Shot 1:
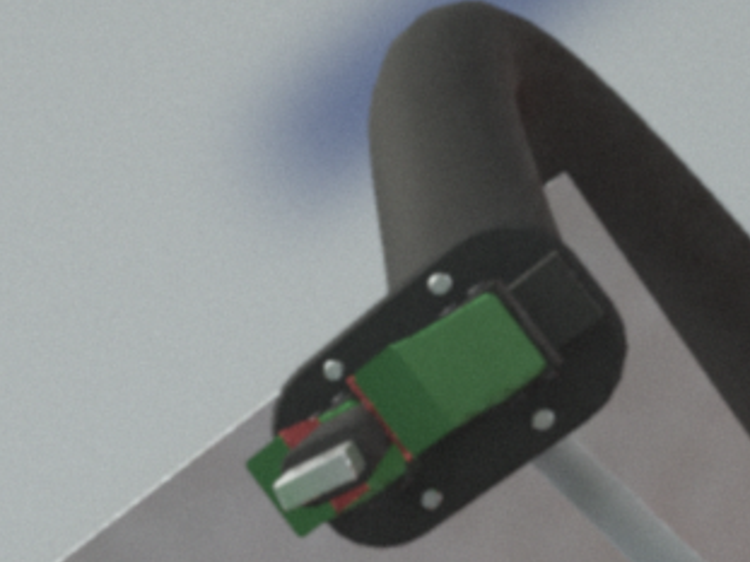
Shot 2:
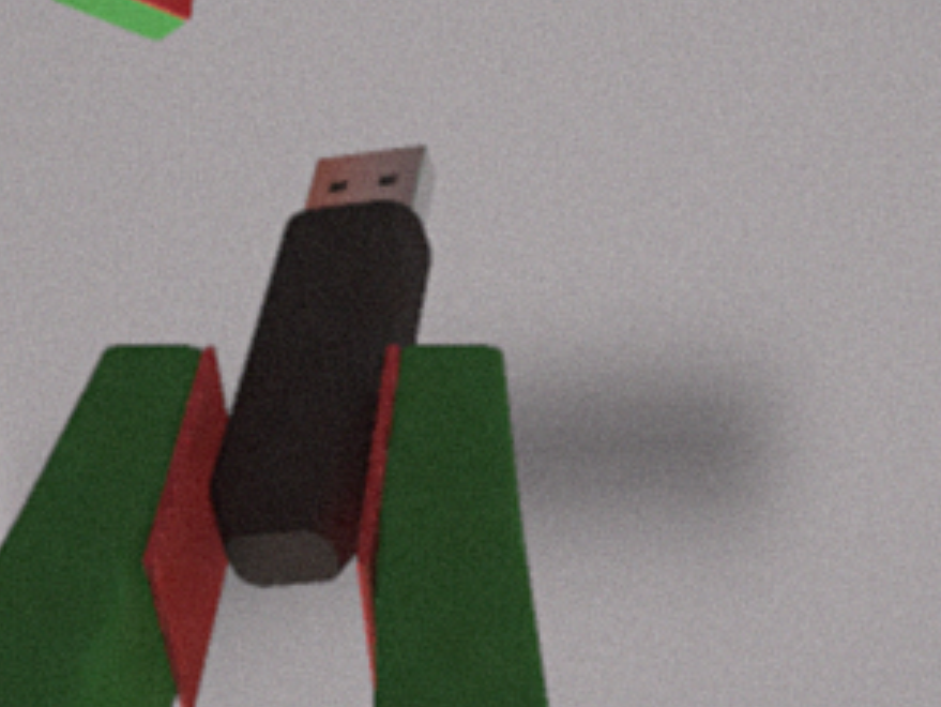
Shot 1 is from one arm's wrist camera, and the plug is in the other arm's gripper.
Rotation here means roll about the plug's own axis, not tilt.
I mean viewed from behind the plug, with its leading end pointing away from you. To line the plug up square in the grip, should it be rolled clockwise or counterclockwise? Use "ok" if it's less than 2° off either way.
Clockwise
